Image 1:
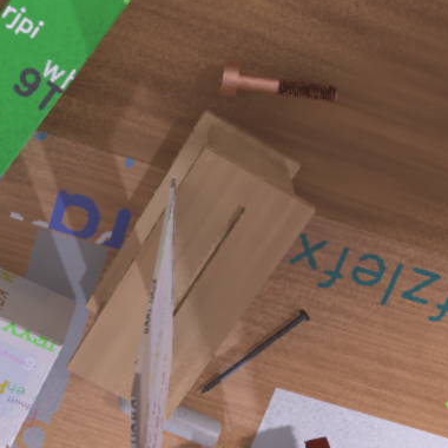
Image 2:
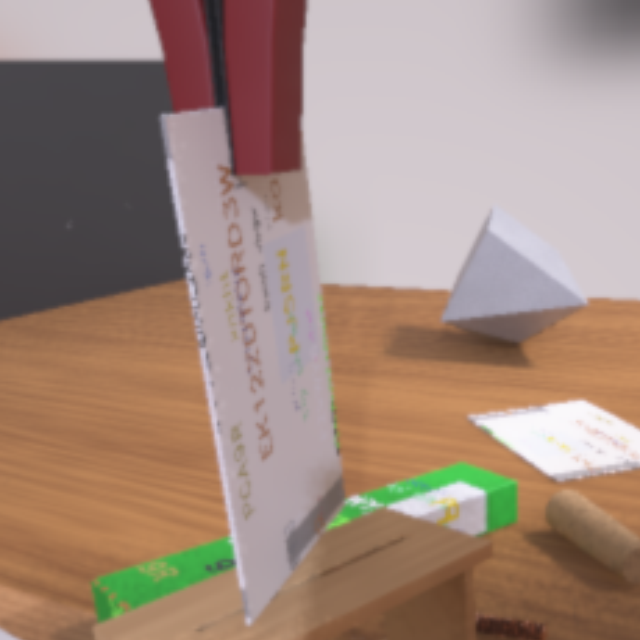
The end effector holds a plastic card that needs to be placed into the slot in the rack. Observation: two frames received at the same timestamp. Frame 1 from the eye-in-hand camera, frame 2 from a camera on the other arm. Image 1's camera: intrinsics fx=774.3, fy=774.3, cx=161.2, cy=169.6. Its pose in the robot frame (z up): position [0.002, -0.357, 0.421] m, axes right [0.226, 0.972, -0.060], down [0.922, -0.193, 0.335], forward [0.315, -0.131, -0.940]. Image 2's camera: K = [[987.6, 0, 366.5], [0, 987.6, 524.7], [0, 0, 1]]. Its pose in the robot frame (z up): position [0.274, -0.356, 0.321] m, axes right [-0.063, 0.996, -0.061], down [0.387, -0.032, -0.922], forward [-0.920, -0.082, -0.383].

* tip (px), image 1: (172, 270)
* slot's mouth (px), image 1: (188, 289)
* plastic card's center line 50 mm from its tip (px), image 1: (154, 392)
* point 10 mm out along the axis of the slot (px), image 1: (187, 307)
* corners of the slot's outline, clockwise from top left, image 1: (238, 207), (244, 210), (141, 364), (136, 361)
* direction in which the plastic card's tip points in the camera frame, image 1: [0.09, -0.37, 0.92]
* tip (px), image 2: (302, 558)
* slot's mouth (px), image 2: (311, 578)
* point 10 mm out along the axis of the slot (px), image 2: (307, 532)
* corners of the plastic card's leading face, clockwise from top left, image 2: (340, 507), (344, 507), (254, 621), (249, 621)
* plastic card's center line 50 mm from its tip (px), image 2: (268, 316)
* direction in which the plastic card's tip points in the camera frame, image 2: [0.10, 0.91, 0.41]
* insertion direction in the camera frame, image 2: [0.06, 0.92, 0.38]
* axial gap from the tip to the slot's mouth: 1.3 mm
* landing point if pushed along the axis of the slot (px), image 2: (302, 564)
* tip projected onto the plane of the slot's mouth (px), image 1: (172, 268)
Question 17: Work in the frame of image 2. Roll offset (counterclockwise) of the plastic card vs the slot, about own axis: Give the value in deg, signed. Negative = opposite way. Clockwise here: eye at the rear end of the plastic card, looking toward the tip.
29
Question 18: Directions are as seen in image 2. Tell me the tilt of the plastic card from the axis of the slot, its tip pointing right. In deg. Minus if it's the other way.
2
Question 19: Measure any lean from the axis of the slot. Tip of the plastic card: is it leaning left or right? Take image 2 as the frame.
Right.
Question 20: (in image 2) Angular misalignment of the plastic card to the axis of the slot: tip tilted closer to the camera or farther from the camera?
farther
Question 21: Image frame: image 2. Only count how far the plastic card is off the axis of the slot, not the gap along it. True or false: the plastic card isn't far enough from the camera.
False
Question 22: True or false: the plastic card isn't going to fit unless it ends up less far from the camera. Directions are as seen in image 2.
True
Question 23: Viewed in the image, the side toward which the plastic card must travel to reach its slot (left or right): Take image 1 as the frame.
Right
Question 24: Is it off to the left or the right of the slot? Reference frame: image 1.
left
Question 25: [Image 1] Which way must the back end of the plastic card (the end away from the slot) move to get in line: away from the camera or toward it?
Toward it
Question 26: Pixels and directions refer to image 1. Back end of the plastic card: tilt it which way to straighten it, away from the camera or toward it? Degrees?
Toward the camera, 2°
